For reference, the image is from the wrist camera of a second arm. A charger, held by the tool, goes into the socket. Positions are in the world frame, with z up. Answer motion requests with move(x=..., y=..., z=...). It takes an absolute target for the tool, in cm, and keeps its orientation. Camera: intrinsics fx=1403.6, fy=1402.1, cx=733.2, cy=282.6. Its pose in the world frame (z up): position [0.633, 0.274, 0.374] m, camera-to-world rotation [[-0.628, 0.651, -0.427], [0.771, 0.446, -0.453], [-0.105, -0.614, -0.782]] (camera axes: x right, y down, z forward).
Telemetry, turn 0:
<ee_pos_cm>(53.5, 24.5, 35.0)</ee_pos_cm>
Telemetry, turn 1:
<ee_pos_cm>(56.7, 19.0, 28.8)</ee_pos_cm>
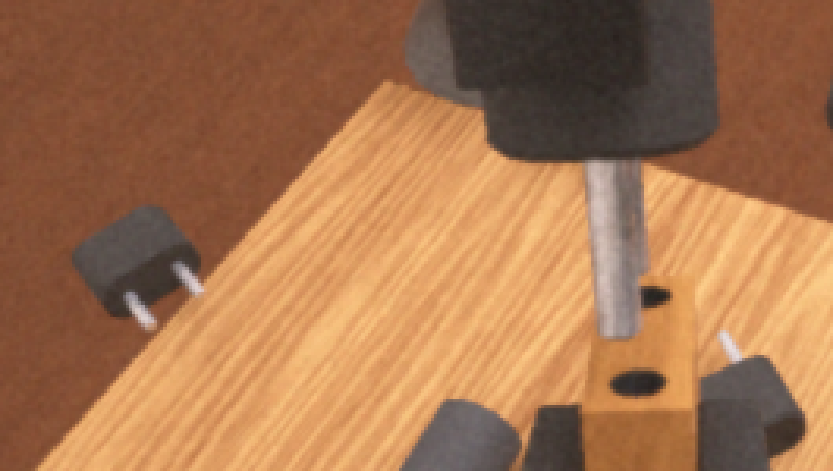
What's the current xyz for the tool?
(56.7, 19.0, 28.8)
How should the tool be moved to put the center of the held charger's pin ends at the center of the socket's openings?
move(x=56.7, y=19.1, z=28.3)
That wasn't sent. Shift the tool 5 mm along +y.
move(x=56.7, y=19.5, z=28.8)
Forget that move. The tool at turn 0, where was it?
(53.5, 24.5, 35.0)
